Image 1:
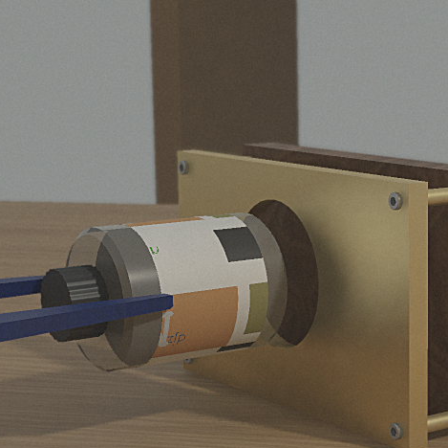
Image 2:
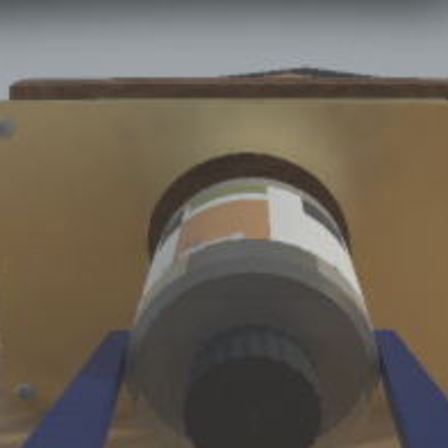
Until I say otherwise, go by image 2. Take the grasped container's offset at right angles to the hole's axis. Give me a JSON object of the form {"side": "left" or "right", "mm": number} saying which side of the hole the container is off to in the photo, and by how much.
{"side": "right", "mm": 1}
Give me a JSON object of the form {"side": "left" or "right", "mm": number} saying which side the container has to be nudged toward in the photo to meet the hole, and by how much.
{"side": "left", "mm": 1}
